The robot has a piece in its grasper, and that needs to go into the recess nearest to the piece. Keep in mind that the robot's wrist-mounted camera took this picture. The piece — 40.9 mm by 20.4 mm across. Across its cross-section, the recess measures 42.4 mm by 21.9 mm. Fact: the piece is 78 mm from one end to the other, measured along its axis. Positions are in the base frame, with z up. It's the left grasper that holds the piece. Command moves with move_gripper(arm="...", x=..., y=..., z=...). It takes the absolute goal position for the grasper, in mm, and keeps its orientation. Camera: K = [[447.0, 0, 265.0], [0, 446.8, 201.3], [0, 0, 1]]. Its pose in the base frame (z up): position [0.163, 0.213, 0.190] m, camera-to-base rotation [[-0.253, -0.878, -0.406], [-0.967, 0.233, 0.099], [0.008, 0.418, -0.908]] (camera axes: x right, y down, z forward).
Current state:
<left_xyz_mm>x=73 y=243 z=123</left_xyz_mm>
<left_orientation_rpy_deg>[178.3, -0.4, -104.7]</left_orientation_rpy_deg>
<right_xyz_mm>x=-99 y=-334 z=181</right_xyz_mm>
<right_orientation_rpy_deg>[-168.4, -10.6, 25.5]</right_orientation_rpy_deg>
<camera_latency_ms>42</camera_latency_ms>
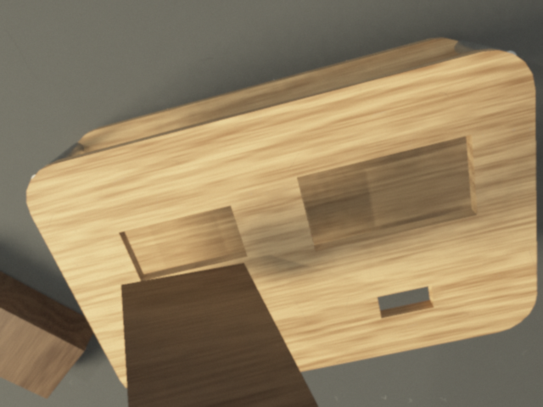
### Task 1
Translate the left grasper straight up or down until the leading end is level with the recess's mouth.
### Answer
move_gripper(arm="left", x=73, y=243, z=106)
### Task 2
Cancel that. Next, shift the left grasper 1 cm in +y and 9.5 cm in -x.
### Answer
move_gripper(arm="left", x=-22, y=253, z=123)
